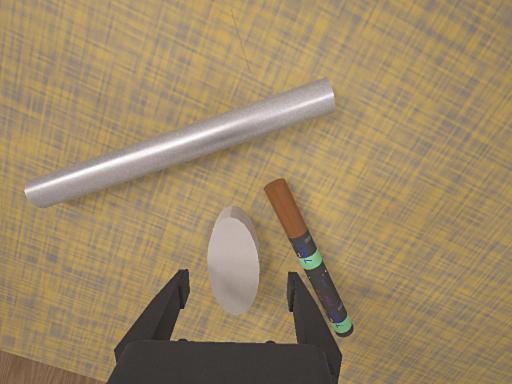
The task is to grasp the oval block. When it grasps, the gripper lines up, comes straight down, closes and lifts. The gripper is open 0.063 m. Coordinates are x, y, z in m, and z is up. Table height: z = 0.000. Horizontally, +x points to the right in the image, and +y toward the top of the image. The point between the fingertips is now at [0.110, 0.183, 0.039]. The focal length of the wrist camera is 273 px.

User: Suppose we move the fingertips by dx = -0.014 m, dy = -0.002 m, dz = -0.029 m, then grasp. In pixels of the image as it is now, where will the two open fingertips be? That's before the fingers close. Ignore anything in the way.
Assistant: [180, 258] and [264, 260]

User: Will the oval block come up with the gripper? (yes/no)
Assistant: yes
